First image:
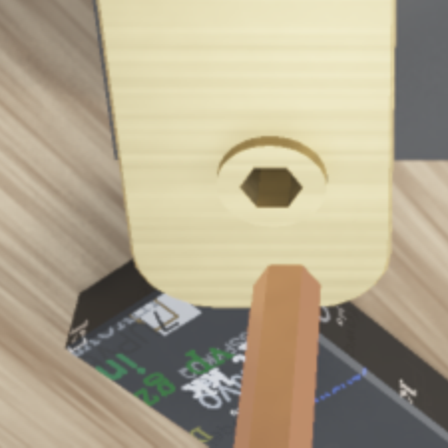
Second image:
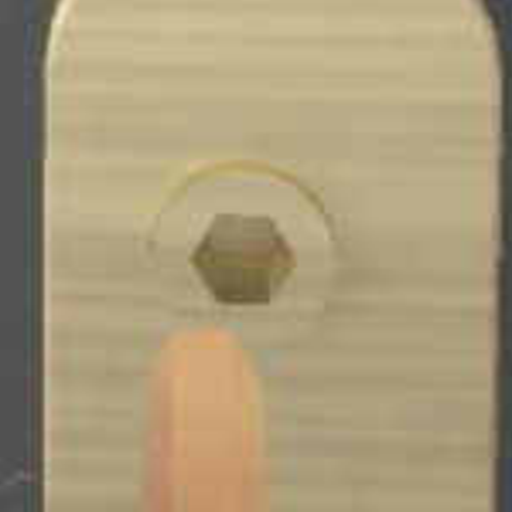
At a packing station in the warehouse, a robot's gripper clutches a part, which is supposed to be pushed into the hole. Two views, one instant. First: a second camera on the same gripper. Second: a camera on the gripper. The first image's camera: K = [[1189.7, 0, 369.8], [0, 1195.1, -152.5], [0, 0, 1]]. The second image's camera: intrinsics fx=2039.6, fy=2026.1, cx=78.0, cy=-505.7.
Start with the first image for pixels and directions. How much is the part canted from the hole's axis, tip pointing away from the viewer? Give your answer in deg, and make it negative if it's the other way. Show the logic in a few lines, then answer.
If it were straight, the part would be seen about 50° from end-on
It's seen about 51° from end-on
Its back end leans 51 - 50 = 1° away from the viewer, so its tip points toward the viewer
So: -1
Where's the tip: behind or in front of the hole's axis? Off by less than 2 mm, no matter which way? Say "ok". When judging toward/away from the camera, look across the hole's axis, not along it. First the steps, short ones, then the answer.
The first image: tip at (287, 281), hole at (271, 187)
The second image: tip at (202, 375), hole at (243, 259)
Let g be the gap along the axis, d the offset away from the first image's camera, and s the offset to the right in the first image
s ≈ 1.8 mm
In the first image it looks 6.4 mm out along the axis: 0.72 g + 0.7 d - 0.01 s = 6.4
In the second image it looks 4.7 mm out along the axis: 0.41 g - 0.9 d - 0.13 s = 4.7
Solving: g = 9.9 mm, d = -1.0 mm
So: ok
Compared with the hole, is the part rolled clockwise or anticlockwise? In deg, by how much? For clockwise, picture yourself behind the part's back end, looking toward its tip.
2° anticlockwise
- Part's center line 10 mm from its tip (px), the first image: (276, 408)
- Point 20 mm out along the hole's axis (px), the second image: (252, 485)
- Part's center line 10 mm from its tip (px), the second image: (205, 499)
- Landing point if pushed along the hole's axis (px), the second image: (203, 275)
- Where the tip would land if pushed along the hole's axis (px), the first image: (295, 179)
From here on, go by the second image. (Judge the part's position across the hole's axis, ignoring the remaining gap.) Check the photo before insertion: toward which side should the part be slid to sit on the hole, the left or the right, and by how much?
The right, 1.9 mm
